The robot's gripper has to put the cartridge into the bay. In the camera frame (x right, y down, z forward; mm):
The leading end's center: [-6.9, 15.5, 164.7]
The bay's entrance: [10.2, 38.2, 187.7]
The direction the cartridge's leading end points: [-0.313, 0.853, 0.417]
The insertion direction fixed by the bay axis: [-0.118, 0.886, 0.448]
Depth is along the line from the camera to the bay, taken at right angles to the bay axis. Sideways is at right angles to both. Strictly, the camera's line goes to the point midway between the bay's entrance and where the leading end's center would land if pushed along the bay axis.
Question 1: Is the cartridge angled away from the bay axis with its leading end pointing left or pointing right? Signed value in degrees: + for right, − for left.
-11.3
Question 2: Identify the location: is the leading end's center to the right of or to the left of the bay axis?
left
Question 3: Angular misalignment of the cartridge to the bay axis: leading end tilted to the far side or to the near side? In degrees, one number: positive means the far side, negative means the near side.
-1.8
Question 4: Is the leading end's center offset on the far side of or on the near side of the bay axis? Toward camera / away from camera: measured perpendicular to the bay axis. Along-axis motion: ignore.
near side
